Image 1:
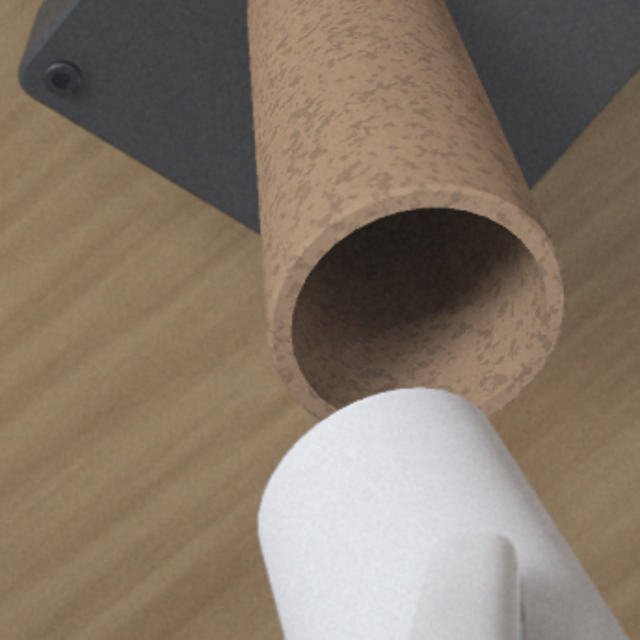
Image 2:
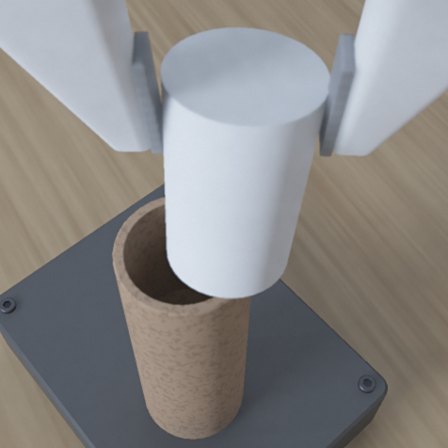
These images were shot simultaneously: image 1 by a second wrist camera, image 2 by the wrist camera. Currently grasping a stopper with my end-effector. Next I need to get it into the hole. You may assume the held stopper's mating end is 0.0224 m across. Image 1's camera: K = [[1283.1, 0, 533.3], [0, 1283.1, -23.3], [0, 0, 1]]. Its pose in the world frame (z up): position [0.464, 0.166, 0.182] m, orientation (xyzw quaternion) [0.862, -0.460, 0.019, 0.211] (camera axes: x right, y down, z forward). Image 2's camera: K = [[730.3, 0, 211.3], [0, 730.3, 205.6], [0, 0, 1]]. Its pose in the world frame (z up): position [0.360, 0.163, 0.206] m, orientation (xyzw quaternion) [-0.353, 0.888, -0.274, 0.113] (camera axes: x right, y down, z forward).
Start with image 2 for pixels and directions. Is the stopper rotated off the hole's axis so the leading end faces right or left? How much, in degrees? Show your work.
Leading end at [227, 249]
30 mm back along its center line: [241, 114]
If it were straight, that would be at [230, 140]
The difference has a component of 13.3 px right
At about 6.95 px/mm, that's 13.3 / 6.95 = 1.9 mm
Its back end leans asin(1.9 / 30) = 4° that way, so its leading end points left
Answer: left, 4°

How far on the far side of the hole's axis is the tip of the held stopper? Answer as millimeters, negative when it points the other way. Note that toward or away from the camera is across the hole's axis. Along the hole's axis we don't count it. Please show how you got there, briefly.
Image 2: leading end at [227, 249], hole at [183, 250]
Image 1: leading end at [383, 493], hole at [421, 320]
Let g be the gap along the axis, d the offset away from image 2's camera, and s the offset to the right in image 2
s ≈ 8.2 mm
In image 2 it looks -0.4 mm out along the axis: 0.52 g + 0.86 d - 0.05 s = -0.4
In image 1 it looks -6.6 mm across the axis (right is positive): 1.0 d - 0.02 s = -6.6
Solving: g = 10.7 mm, d = -6.4 mm
Answer: -6.4

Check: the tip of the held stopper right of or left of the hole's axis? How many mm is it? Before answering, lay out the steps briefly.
Leading end at [227, 249], hole at [183, 250]
Gap along the axis ≈ 10.7 mm
Pushed straight in, it lands at [227, 279]
Its miss has a component of 43.0 px right
Scale that way ≈ 5.27 px/mm
Offset = 43.0 / 5.27 = 8.2 mm
Answer: right, 8.2 mm

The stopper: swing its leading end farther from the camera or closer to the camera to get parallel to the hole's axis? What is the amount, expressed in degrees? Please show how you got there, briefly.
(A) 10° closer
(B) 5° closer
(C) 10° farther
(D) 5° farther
Leading end at [227, 249]
30 mm back along its center line: [241, 114]
If it were straight, that would be at [230, 140]
The difference has a component of 28.8 px farther from the camera
At about 5.32 px/mm, that's 28.8 / 5.32 = 5.4 mm
Its back end leans asin(5.4 / 30) = 10° that way, so its leading end points closer to the camera
Answer: C

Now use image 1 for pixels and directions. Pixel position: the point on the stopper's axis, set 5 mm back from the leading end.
[402, 536]

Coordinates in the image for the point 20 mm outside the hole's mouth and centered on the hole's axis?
[460, 475]

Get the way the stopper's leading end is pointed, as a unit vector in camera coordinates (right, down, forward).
[-0.41, -0.36, 0.84]

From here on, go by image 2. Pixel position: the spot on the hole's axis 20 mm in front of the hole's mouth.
[178, 190]

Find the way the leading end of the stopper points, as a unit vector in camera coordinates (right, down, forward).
[-0.05, 0.71, 0.71]

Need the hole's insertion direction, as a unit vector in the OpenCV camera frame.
[0.01, 0.57, 0.82]

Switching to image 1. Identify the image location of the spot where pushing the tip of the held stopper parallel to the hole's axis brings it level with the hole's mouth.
[369, 411]

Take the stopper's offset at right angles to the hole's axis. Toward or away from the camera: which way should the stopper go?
Toward the camera

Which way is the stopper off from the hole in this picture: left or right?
left

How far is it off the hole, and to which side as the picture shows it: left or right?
6.2 mm to the left

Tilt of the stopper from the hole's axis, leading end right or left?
left

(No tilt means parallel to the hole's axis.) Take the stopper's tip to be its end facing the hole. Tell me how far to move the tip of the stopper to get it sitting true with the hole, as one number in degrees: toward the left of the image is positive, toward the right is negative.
-10°
